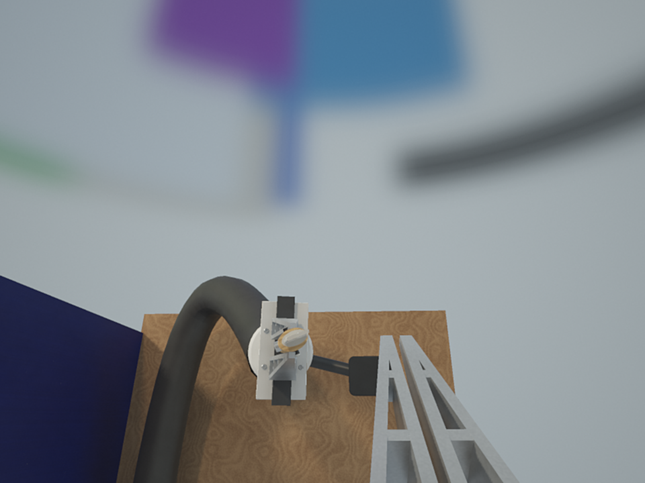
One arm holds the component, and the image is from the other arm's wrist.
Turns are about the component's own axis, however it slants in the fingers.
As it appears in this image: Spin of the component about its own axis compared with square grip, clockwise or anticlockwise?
anticlockwise
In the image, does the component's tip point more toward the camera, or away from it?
toward
